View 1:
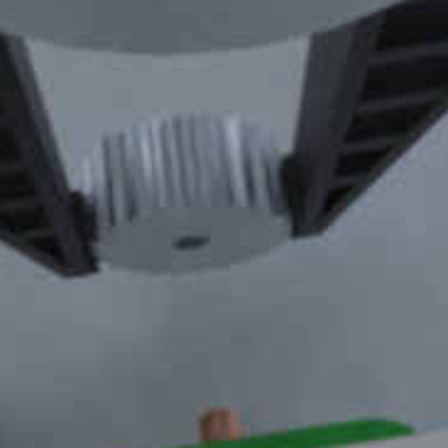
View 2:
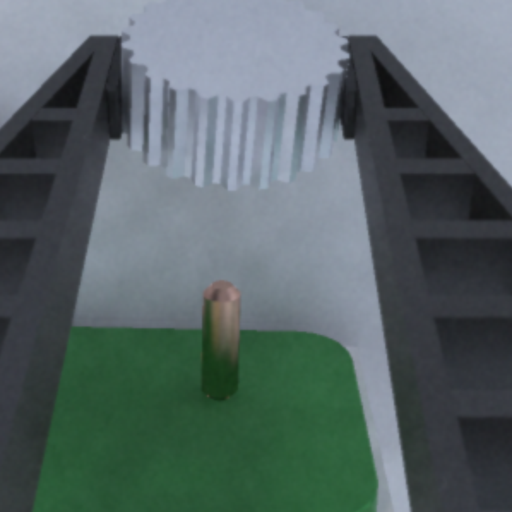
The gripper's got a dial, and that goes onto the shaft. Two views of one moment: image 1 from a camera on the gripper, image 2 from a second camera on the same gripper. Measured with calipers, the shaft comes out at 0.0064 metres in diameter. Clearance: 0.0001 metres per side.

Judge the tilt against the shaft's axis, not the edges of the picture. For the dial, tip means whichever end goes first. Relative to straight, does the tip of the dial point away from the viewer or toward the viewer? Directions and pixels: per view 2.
away
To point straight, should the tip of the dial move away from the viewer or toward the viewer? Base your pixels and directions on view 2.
toward
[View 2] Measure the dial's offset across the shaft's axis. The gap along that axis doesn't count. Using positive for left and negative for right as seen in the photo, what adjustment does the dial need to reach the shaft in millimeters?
+1 mm
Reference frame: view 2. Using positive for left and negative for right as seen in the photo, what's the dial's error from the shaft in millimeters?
-1 mm
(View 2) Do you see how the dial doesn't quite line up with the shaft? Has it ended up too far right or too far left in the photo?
It's ended up too far right.
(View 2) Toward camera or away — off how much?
5 mm toward the camera.
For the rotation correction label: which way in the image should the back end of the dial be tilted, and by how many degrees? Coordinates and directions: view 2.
Left, 2°
